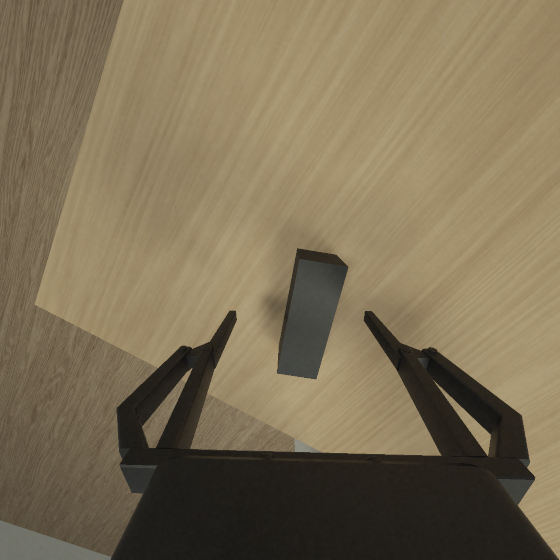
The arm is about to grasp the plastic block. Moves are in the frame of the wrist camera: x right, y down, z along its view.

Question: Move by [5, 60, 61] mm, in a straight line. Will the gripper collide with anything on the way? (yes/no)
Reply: no
